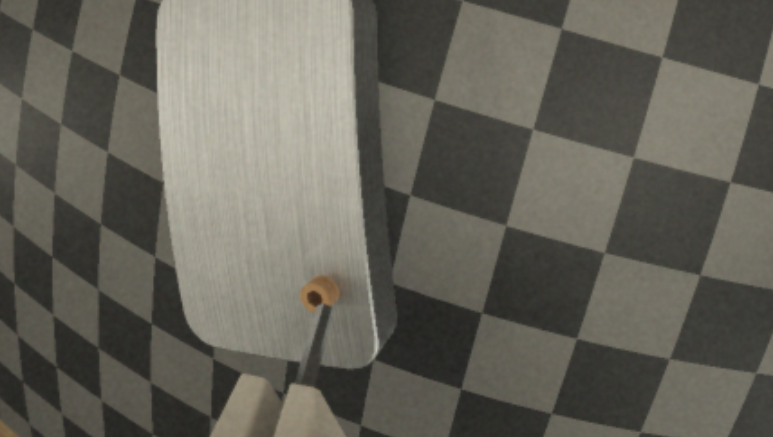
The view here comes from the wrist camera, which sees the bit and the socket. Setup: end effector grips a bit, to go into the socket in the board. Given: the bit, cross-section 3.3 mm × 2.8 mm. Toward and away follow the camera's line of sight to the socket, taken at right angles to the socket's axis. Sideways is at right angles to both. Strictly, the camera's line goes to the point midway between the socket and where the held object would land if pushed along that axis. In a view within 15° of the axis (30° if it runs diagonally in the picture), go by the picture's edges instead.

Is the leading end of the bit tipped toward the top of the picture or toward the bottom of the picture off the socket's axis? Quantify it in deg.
up, 20°
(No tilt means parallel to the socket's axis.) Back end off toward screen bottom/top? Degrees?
Toward screen bottom, 20°
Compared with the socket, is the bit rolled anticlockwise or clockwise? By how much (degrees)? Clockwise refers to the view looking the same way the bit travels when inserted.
Can't tell exactly from this view: probably between 28° clockwise and 3° anticlockwise. I'd look again from closer, or from another side.
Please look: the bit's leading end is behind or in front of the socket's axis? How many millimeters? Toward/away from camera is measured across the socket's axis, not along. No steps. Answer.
in front, 2.3 mm
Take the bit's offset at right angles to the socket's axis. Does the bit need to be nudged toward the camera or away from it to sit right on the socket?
Away from it
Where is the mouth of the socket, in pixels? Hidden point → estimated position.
[314, 298]
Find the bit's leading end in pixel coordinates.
[325, 308]
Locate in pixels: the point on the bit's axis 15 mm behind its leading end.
[308, 369]
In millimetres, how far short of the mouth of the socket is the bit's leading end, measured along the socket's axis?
2.9 mm
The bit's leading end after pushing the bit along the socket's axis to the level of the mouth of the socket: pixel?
[331, 303]
